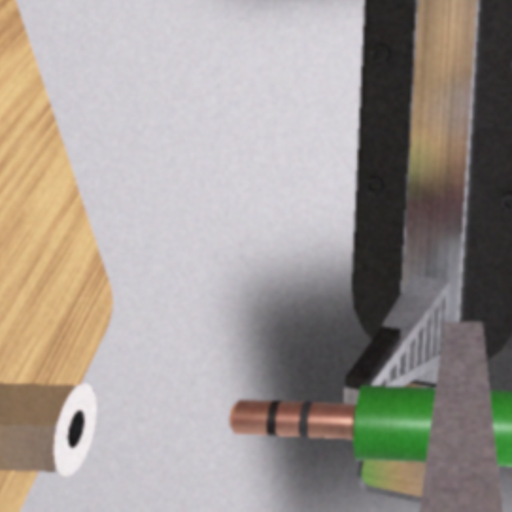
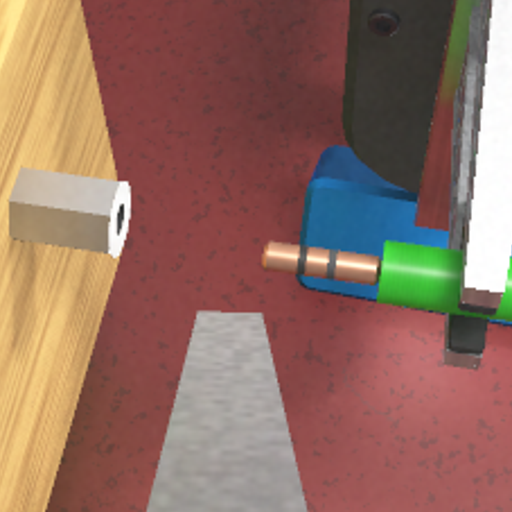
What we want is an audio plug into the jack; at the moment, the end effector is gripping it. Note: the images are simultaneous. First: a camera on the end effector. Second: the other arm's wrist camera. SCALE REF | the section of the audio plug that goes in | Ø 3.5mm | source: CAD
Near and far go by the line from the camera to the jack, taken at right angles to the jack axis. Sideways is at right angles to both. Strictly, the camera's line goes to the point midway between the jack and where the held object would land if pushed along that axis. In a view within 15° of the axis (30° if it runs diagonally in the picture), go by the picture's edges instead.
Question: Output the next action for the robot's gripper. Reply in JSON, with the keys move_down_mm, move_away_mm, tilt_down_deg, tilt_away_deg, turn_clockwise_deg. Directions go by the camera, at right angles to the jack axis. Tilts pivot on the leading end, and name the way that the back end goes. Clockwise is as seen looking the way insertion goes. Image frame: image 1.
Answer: {"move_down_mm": 1.7, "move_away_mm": 1.5, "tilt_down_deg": -1, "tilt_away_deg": 1, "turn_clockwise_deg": 0}
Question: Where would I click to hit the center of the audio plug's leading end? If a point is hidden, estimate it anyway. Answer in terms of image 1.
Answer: (233, 416)
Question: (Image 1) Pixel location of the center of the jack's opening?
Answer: (75, 428)
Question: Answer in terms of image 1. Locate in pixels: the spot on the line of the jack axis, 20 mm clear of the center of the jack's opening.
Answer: (254, 434)
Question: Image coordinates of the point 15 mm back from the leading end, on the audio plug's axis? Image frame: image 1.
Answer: (368, 421)
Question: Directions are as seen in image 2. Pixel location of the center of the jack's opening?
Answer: (119, 219)
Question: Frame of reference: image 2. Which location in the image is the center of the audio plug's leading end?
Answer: (264, 255)
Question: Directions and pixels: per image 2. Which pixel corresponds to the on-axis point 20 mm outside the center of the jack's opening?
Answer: (283, 243)
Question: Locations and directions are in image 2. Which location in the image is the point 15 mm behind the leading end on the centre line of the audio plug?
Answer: (389, 272)
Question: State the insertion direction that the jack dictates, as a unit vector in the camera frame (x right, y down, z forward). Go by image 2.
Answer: [-0.98, -0.15, 0.14]
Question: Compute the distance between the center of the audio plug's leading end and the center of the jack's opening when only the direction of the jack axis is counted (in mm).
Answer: 17.8
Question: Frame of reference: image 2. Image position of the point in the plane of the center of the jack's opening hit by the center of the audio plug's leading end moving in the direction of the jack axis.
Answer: (120, 233)
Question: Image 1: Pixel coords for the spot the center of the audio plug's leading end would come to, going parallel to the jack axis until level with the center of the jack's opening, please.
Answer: (73, 411)
